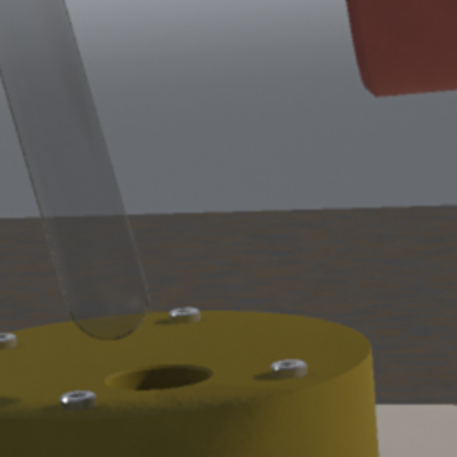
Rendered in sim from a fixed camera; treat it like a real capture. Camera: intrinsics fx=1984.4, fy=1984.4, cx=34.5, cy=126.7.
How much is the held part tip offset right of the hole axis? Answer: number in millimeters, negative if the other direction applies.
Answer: -5.4
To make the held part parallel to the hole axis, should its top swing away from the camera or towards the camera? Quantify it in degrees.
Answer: towards, 3°
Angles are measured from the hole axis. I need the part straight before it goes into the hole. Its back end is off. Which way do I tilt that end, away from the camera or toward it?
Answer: Toward the camera.
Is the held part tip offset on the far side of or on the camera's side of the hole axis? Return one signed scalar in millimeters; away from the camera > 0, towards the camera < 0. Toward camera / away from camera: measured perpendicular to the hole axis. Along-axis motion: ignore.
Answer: -6.1
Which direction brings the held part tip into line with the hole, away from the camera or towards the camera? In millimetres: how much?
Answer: away, 6.1 mm
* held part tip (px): (119, 337)
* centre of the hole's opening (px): (158, 376)
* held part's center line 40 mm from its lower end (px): (44, 78)
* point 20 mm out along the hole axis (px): (147, 246)
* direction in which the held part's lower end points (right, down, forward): [0.28, 0.96, 0.03]
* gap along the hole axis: 7.8 mm
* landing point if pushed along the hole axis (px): (123, 389)
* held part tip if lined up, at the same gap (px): (154, 326)
